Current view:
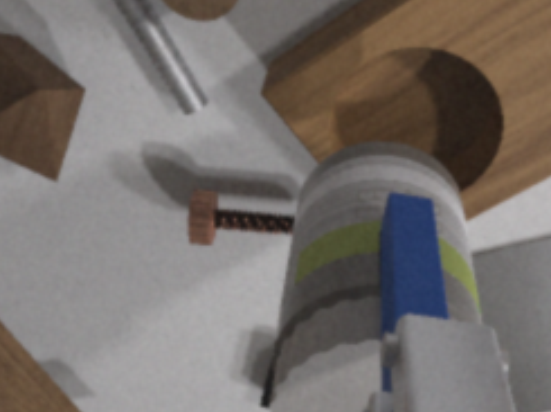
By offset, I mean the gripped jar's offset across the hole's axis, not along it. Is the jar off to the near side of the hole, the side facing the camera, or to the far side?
far
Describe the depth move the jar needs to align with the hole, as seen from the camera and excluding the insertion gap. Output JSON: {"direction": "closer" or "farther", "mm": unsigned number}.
{"direction": "closer", "mm": 8.5}
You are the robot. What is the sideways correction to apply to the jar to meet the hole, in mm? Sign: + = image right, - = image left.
+11.3 mm
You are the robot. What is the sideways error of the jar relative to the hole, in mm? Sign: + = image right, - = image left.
-11.3 mm
